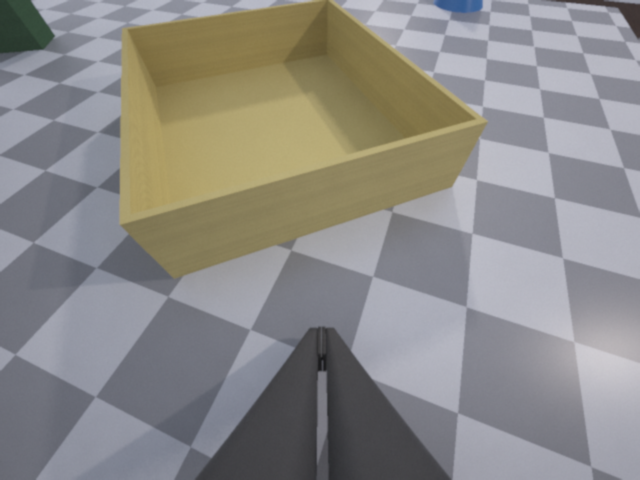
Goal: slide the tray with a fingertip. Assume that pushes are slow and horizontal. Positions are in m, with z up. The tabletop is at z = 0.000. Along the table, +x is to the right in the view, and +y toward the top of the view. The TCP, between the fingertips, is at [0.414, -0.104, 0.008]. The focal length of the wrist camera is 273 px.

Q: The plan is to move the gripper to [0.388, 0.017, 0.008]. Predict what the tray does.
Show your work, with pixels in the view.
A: The push goes from [321, 334] to [282, 155].
In the view, it goes mostly up.
The center of mass is at [274, 112]. Projected to the push's height, it's at [276, 121].
The push's line passes through the center of mass.
Pushing up, through the center of mass, slides it with almost no turn.
Answer: It slides along with almost no turn.
